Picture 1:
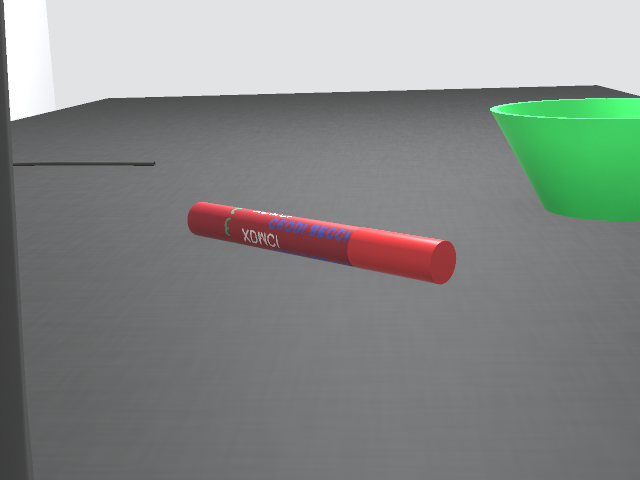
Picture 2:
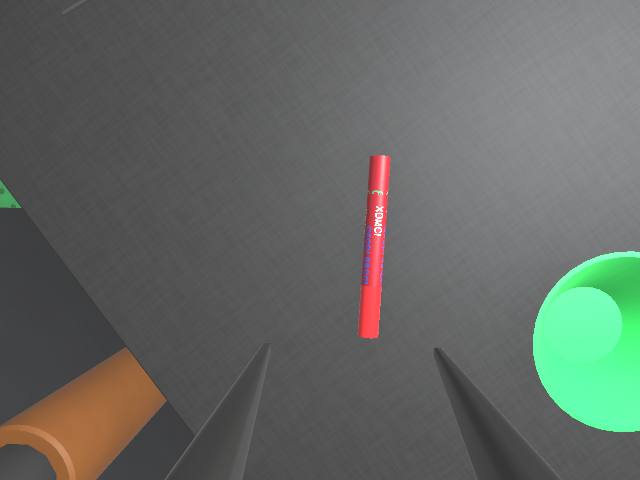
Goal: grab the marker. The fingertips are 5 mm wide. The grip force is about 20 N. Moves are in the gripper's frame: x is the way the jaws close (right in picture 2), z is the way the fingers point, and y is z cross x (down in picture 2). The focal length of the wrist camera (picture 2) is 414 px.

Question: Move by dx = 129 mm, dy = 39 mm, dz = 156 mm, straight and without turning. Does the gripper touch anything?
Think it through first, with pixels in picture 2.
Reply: Path of the gripper's tip: [351, 349] to [505, 287]
Height above the table: 167 mm to 7 mm
After 158 mm, a finger hits the bowl at [542, 305].
Answer: Yes
